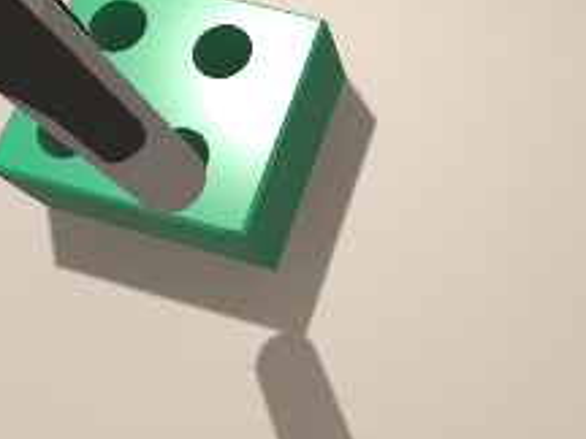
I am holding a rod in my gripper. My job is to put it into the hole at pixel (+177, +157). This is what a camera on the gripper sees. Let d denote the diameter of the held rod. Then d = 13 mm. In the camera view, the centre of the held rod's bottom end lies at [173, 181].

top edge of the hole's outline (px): [181, 127]
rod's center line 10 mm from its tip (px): [155, 165]
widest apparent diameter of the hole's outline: 67 px
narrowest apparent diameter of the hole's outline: 57 px
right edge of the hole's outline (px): [209, 157]
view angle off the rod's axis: 25.3 deg
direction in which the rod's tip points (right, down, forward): [0.05, 0.42, 0.90]
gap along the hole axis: 20 mm
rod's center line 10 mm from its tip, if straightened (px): [155, 164]
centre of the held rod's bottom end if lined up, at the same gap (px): [146, 124]
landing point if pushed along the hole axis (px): [203, 210]

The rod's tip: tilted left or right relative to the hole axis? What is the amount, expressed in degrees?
0.4 deg right

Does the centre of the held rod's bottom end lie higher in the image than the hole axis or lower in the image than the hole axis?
lower
